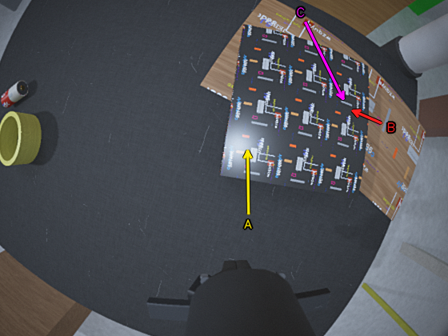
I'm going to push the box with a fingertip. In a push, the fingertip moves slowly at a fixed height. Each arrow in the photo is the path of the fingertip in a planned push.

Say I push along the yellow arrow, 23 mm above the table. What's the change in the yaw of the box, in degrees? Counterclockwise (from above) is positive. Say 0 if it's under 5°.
-11
